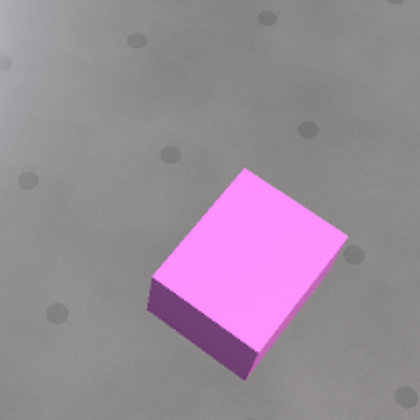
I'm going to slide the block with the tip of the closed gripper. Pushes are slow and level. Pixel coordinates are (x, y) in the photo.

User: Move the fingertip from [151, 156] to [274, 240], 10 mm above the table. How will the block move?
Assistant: It slides, and turns clockwise by about 35° (seen from above).
